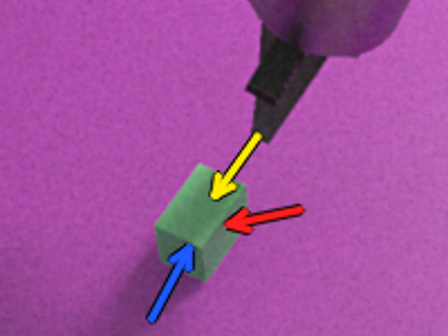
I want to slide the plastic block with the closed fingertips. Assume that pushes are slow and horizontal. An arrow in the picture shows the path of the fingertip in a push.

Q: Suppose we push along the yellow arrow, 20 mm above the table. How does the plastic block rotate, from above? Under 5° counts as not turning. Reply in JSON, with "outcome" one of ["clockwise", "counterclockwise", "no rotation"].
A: {"outcome": "no rotation"}
